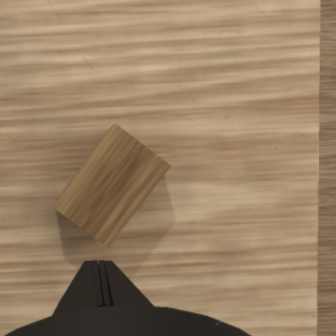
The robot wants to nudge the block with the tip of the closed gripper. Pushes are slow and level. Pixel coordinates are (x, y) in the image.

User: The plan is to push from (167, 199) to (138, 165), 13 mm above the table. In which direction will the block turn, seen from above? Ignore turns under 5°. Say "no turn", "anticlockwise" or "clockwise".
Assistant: anticlockwise
